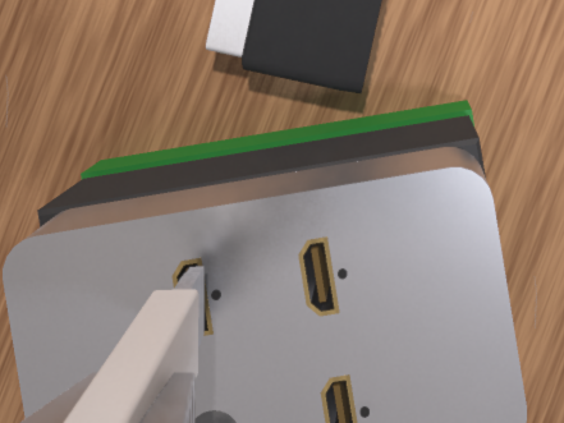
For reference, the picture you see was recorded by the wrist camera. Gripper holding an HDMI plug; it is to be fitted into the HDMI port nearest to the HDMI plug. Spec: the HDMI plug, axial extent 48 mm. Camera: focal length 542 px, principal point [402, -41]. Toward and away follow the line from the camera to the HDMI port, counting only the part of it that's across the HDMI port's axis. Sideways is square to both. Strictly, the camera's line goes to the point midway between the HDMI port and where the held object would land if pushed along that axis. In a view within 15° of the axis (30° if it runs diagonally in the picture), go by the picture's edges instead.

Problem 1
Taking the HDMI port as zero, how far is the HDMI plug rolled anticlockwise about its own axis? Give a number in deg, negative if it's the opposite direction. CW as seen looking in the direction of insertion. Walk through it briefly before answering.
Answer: Across its tip, its midline runs from [181, 301] to [204, 300]
Matched to the HDMI port, that would run from [181, 303] to [204, 298]
So it's rolled about 9° clockwise
=> -9

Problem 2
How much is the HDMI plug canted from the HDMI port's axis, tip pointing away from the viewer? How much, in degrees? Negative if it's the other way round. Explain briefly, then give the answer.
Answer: If it were straight, the HDMI plug would be seen about 36° from end-on
It's seen about 35° from end-on
Its rear end leans 36 - 35 = 1° toward the viewer, so its tip points away from the viewer
=> 1

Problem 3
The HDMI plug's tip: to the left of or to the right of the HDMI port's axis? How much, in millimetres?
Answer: 0.4 mm right

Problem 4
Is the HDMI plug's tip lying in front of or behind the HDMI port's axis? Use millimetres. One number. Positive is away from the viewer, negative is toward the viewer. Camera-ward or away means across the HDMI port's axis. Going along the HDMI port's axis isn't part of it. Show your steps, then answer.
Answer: Tip at [192, 301], HDMI port at [191, 298]
Gap along the axis ≈ 3.0 mm
Pushed straight in, it lands at [198, 292]
Its miss has a component of 8.8 px toward the viewer
Scale that way ≈ 4.86 px/mm
Offset = 8.8 / 4.86 = 1.8 mm
=> -1.8
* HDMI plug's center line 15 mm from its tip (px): [163, 354]
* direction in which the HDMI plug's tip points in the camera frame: [-0.05, 0.01, 1.00]
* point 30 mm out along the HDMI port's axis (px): [116, 422]
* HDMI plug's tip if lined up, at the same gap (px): [186, 307]
